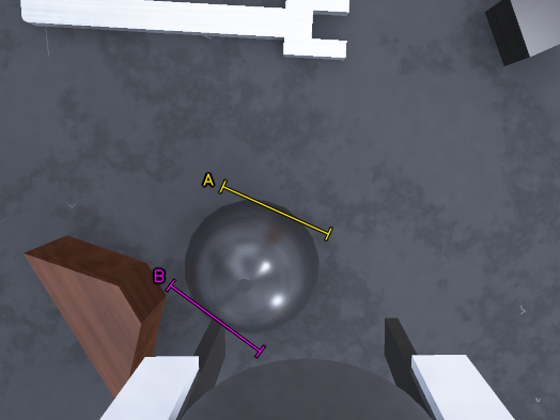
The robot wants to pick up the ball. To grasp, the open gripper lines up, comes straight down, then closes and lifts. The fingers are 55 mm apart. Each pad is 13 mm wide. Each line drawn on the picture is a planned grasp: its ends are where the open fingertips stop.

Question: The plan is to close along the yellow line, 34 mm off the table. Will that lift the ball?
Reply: No
